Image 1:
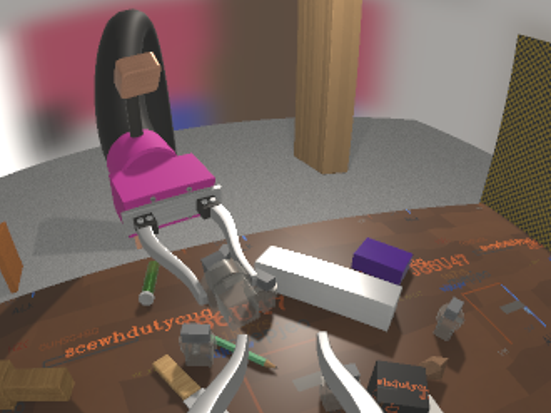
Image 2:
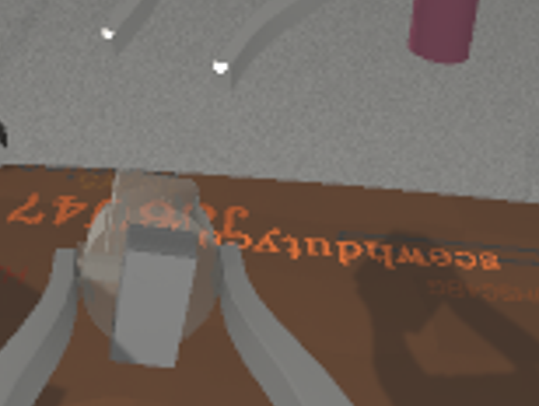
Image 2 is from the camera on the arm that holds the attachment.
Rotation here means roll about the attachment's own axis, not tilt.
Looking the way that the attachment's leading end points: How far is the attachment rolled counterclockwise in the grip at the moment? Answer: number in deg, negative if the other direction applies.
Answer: -10
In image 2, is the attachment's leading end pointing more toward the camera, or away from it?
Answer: away
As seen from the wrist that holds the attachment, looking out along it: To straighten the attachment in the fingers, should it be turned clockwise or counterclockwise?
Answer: counterclockwise
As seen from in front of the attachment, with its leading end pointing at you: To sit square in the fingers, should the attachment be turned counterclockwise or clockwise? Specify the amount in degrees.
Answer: clockwise, 10°
